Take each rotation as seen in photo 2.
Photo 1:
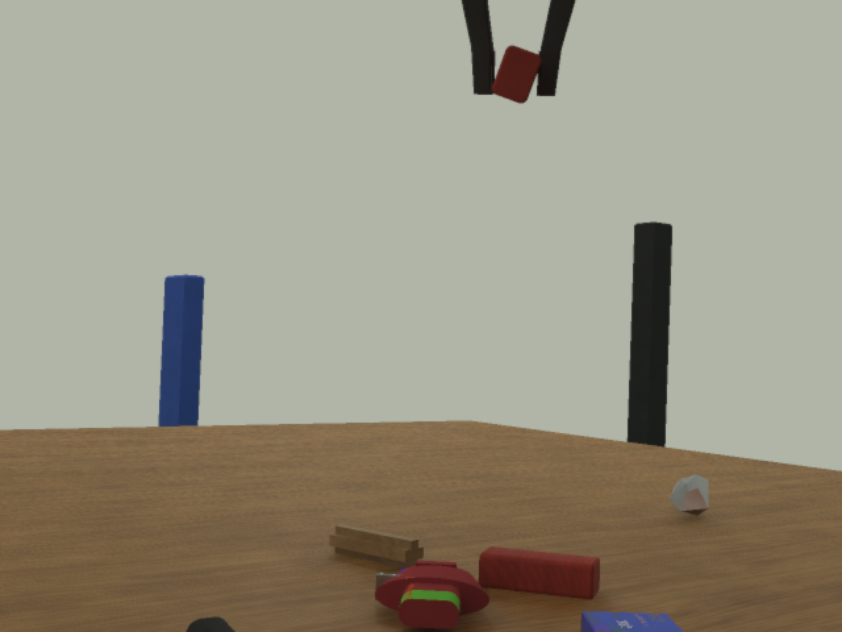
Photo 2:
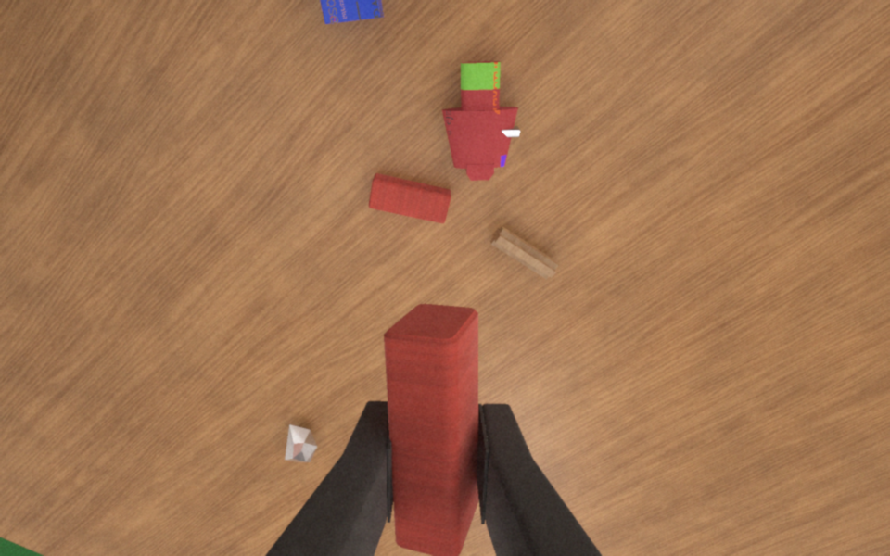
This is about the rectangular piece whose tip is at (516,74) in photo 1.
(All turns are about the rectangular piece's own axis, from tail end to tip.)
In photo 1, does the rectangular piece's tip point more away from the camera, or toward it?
Toward
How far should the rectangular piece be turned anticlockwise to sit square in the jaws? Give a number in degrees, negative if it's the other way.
18.5
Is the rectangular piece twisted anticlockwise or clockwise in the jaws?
Clockwise
